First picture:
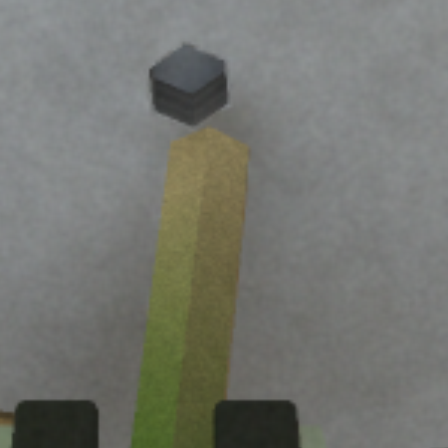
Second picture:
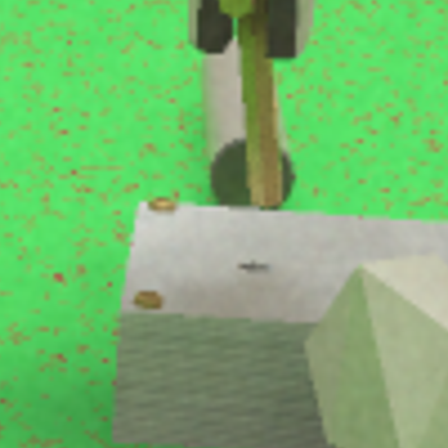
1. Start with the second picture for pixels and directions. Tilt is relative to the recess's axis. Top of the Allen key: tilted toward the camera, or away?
Toward
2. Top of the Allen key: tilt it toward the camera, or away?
Away
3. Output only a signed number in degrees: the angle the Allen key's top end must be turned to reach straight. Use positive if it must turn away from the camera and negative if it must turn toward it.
19
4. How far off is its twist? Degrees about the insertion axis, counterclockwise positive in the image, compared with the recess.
-6
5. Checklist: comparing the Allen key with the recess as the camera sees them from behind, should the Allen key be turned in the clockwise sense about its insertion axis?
No
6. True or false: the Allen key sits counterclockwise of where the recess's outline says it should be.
False.
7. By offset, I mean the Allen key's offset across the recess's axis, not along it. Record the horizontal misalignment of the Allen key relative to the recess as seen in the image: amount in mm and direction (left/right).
1.5 mm right
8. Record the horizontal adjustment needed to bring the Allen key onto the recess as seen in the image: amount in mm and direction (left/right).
1.5 mm left
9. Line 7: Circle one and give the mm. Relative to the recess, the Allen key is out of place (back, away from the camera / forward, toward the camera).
Forward, toward the camera, 0.8 mm
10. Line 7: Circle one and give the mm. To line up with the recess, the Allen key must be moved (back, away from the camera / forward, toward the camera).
Back, away from the camera, 0.8 mm
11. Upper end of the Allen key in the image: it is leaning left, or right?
left
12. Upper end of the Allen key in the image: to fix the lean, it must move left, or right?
right
